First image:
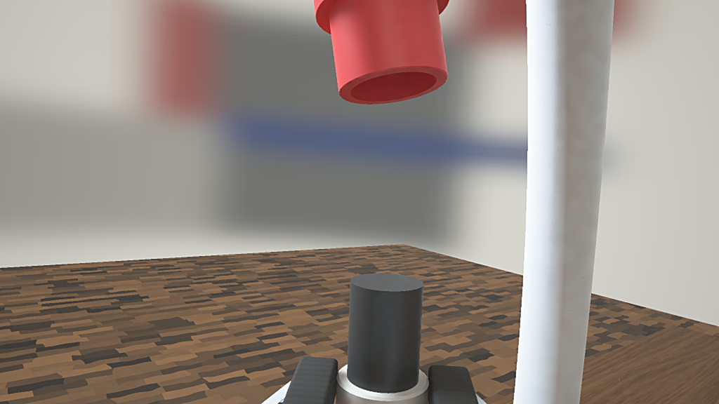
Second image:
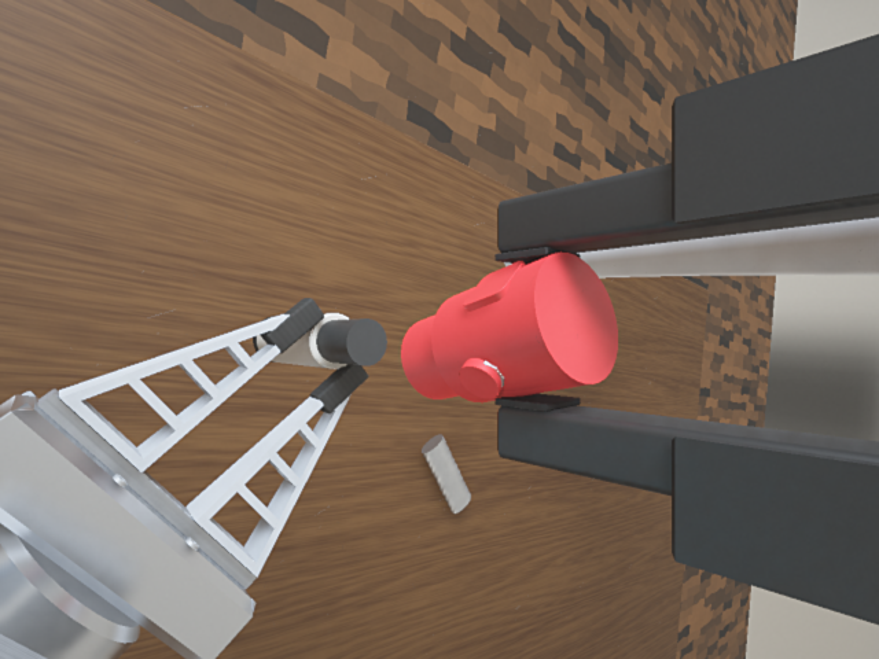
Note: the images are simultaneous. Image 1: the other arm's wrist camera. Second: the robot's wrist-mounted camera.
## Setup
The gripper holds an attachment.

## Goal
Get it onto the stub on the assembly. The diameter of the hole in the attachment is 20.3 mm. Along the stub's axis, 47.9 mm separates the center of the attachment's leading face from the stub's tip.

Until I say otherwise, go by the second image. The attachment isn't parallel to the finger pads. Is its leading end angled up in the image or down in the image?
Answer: Down
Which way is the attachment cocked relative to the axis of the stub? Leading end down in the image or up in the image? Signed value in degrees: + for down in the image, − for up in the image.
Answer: 13
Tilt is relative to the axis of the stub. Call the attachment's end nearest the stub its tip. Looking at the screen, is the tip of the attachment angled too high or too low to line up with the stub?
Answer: Too low
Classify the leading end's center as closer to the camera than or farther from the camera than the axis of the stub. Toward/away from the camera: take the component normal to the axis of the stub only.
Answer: Closer
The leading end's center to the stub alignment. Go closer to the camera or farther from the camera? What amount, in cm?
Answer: 0.57 cm farther
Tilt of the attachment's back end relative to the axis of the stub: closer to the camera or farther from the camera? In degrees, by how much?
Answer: 1 degree closer
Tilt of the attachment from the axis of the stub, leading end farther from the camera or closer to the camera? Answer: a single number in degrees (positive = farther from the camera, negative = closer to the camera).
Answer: 1
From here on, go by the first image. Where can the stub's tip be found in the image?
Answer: [386, 281]
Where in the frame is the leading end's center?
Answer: [393, 87]
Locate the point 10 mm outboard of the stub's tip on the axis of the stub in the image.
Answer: [388, 243]
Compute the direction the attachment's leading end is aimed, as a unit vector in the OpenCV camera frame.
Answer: [0.13, 0.99, -0.07]
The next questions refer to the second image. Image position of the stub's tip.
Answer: [367, 342]
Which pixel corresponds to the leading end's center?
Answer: [433, 359]
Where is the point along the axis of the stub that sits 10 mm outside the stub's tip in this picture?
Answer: [381, 342]
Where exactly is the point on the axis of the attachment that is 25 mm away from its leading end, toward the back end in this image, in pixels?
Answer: [489, 342]
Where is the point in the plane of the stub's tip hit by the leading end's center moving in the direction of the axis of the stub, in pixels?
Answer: [354, 353]
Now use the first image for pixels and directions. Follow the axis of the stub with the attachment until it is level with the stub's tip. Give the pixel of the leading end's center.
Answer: [384, 288]
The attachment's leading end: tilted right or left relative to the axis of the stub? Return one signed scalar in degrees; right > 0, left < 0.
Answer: 10
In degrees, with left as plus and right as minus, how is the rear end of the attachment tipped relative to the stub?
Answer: +10°
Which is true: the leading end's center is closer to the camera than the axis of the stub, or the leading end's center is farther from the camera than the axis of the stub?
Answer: Closer
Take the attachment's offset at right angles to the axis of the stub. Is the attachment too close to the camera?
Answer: Yes.
